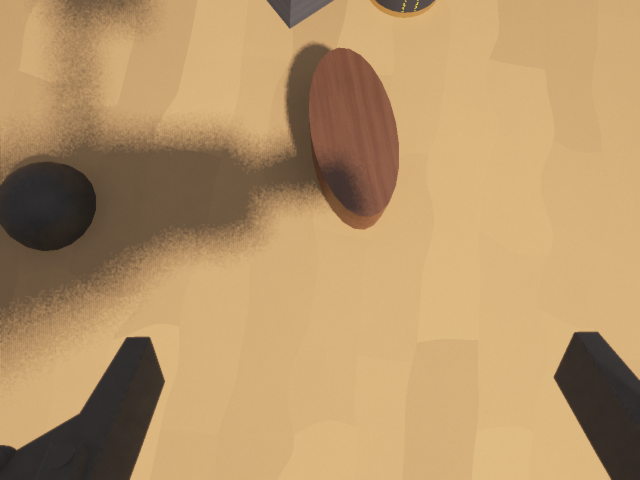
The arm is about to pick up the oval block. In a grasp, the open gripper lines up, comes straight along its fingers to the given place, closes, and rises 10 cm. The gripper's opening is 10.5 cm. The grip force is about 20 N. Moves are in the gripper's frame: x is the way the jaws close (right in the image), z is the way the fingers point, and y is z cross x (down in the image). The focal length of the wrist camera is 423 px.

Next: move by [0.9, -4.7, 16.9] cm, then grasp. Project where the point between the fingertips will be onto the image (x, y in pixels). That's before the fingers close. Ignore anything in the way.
[355, 44]

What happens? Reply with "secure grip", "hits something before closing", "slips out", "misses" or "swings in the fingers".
misses

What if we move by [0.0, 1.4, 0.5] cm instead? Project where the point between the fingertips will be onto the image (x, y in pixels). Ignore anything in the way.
[356, 376]

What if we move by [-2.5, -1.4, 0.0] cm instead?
[260, 321]

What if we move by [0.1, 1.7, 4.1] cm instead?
[351, 299]

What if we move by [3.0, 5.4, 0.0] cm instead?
[444, 466]

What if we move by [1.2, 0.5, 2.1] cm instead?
[391, 314]

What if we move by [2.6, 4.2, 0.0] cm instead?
[436, 446]

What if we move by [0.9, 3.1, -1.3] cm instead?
[390, 469]
